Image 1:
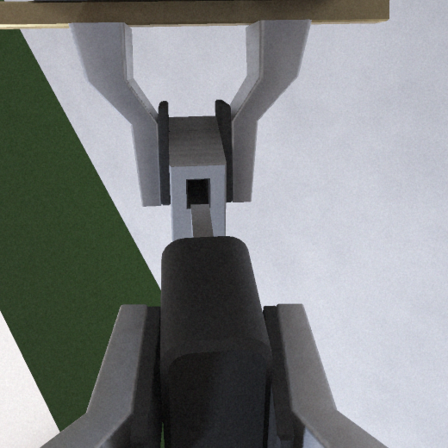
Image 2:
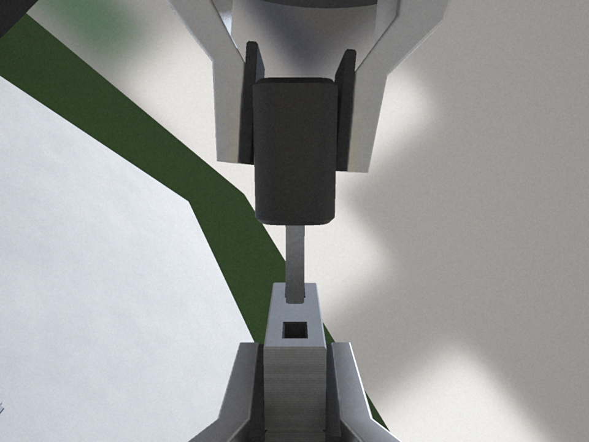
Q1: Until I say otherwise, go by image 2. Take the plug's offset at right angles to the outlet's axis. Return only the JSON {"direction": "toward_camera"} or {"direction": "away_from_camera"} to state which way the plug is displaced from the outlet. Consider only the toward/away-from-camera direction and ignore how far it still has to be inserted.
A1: {"direction": "away_from_camera"}
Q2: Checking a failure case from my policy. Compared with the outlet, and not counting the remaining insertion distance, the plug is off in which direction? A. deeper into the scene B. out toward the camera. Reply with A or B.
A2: A
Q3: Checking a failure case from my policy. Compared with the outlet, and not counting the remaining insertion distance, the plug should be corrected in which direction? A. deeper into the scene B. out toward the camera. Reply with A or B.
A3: B
